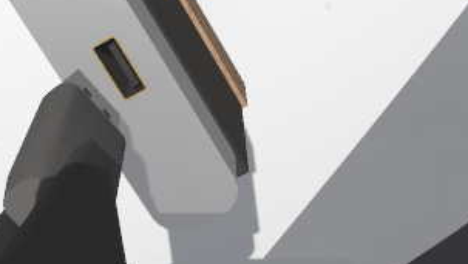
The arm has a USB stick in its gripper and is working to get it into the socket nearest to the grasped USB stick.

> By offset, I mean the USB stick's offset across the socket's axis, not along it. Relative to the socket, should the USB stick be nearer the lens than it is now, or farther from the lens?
Nearer
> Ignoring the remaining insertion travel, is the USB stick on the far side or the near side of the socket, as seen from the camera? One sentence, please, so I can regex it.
It is on the far side.
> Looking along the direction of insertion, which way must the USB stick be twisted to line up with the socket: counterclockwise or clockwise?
clockwise
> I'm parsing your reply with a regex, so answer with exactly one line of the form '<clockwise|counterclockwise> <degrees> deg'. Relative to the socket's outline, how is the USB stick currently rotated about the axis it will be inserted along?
counterclockwise 9 deg
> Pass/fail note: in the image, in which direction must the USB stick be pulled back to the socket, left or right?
Right
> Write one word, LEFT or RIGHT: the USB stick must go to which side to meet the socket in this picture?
RIGHT
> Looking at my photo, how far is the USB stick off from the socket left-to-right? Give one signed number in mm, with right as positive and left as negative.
-3.4 mm
